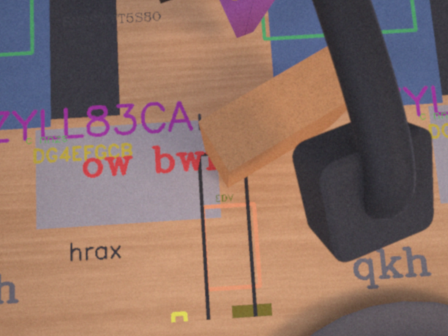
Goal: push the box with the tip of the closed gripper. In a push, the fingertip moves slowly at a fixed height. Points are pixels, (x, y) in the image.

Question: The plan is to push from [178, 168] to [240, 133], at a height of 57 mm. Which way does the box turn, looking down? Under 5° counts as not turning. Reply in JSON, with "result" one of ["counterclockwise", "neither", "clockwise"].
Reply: {"result": "neither"}
